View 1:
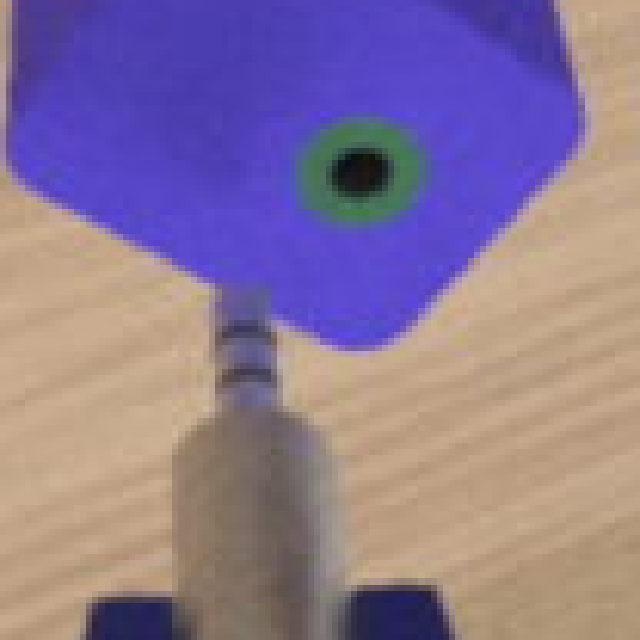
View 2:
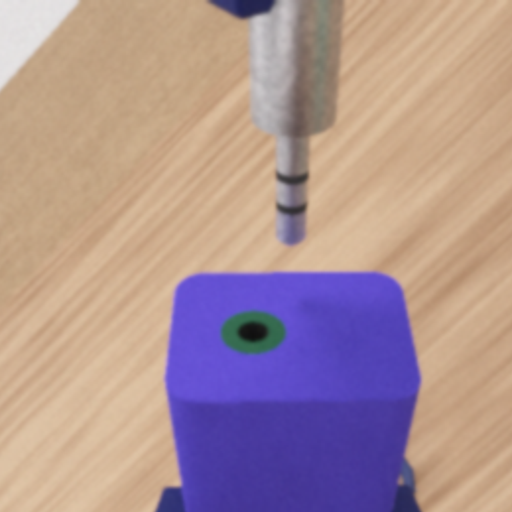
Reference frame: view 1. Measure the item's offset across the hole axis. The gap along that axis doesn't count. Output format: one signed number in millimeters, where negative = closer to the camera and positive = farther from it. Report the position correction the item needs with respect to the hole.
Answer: -1.9
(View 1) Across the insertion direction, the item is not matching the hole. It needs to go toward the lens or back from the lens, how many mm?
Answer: Toward the lens, 1.9 mm.
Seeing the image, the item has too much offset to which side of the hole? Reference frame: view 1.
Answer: The left
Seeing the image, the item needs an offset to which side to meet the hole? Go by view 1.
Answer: The right
